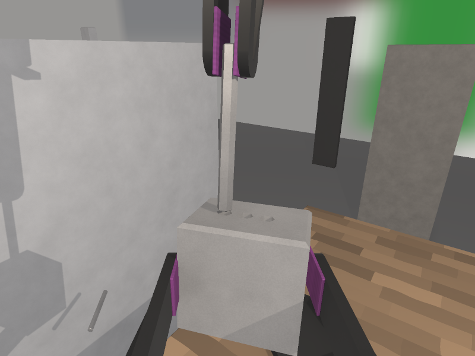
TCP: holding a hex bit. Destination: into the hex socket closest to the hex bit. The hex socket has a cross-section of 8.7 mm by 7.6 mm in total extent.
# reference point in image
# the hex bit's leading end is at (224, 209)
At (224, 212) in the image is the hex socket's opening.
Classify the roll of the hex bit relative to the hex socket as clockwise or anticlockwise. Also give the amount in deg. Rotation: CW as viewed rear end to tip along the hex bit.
Unclear from this view: probably between 24 degrees clockwise and 6 degrees anticlockwise. A closer look or another angle would help.
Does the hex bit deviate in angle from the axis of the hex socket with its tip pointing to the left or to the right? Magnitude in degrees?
0 degrees
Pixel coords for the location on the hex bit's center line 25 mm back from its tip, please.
(226, 164)
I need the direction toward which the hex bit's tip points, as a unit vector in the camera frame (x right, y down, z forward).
[-0.05, 0.96, 0.26]
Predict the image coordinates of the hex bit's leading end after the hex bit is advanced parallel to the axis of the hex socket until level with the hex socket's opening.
(224, 212)
